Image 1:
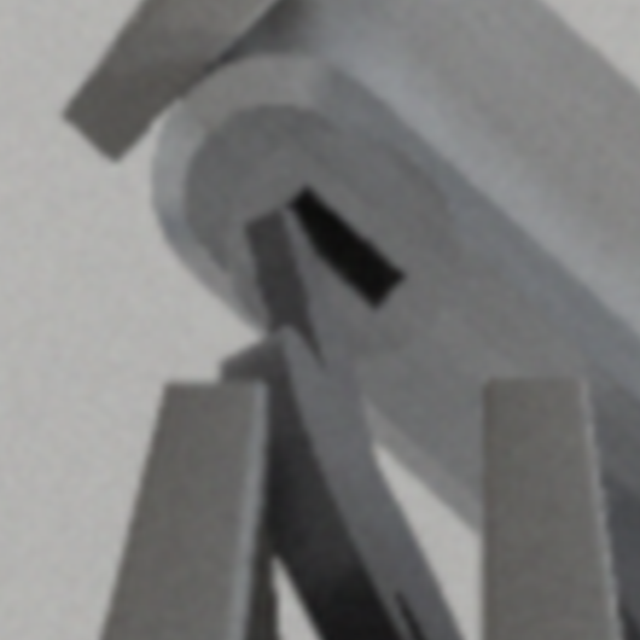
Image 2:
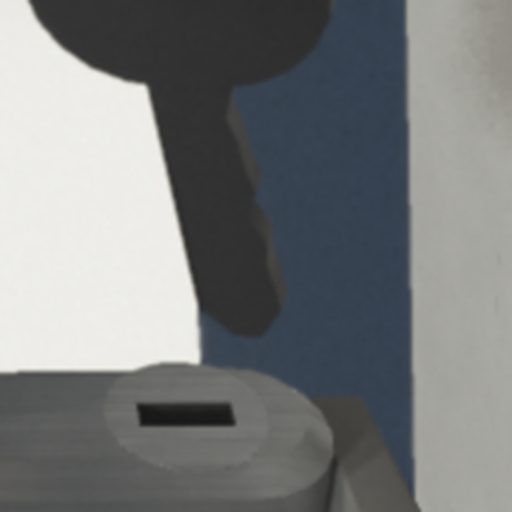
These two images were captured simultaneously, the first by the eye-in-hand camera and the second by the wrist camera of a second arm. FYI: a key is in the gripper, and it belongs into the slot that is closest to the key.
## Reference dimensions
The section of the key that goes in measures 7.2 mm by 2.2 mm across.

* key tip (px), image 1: [281, 236]
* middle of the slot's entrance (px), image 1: [340, 247]
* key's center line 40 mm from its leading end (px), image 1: [377, 625]
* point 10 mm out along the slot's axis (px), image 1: [321, 304]
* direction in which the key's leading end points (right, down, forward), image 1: [-0.11, -0.28, 0.96]
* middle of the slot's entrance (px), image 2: [185, 414]
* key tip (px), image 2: [250, 326]
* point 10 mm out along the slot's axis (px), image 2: [194, 318]
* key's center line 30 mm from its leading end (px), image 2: [185, 17]
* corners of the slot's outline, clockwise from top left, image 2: [135, 403], [230, 402], [236, 426], [140, 427]
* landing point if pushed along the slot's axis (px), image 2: [239, 426]
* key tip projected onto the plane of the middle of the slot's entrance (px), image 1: [303, 181]
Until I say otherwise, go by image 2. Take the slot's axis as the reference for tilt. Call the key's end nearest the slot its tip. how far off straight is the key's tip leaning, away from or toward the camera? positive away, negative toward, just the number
+6°
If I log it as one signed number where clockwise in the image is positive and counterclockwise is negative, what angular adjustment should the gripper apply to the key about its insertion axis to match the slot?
-21°
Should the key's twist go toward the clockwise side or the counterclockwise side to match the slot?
counterclockwise
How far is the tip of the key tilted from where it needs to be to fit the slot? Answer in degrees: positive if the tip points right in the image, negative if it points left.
+13°
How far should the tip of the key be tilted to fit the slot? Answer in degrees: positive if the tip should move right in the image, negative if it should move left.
-13°
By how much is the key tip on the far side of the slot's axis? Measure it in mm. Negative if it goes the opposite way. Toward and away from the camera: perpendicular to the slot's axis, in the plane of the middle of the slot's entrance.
-0.4
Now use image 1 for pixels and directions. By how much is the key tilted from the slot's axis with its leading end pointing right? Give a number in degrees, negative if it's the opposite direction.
-14
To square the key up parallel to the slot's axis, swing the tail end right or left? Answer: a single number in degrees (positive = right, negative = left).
-14
